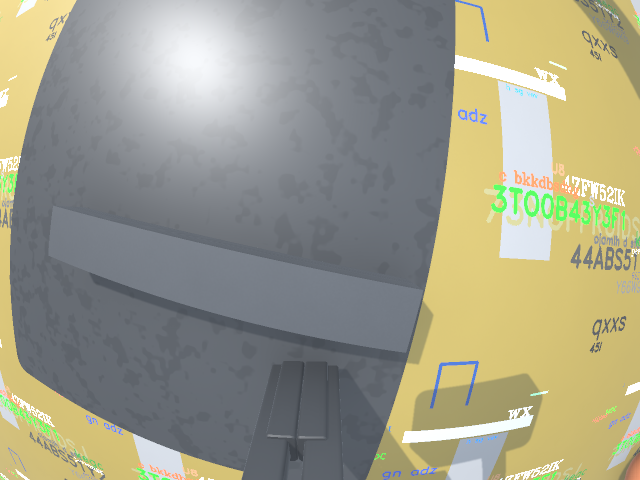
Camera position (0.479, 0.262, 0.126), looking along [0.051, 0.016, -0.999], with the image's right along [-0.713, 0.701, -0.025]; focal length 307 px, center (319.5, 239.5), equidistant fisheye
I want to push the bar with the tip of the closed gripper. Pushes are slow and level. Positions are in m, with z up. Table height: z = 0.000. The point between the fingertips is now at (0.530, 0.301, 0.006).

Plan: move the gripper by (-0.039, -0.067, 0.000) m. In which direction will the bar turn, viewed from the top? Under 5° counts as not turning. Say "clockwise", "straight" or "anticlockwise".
anticlockwise

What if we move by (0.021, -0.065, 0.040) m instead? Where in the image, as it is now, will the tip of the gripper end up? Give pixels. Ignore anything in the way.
(113, 321)

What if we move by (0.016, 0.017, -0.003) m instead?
(308, 412)
